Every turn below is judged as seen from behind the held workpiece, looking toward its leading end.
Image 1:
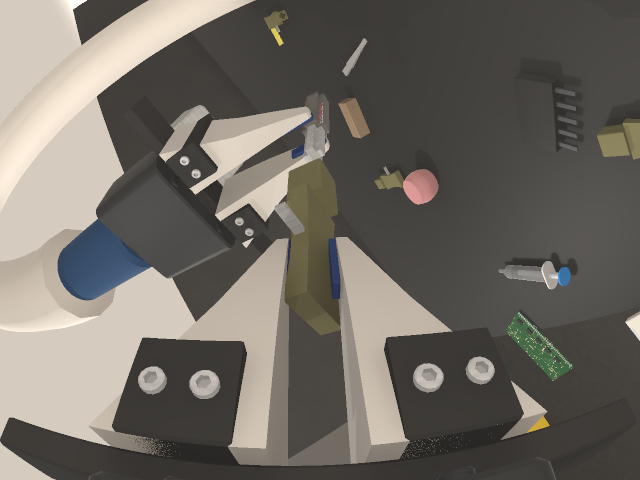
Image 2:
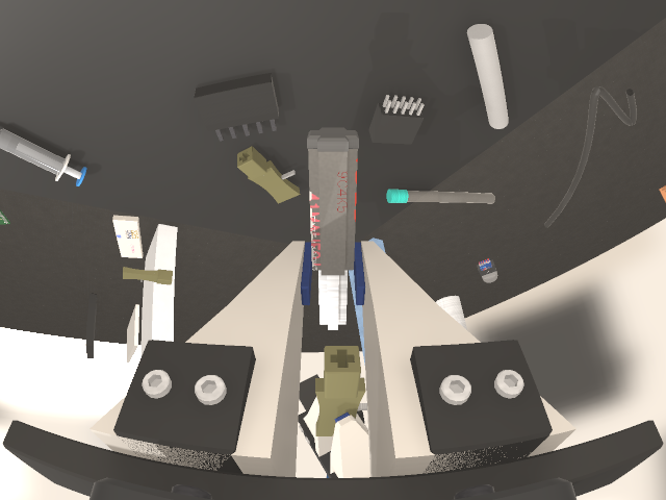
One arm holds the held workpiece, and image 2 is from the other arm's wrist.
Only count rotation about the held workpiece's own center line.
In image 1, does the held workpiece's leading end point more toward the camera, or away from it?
away

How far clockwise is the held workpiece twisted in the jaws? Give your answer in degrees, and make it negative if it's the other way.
-27
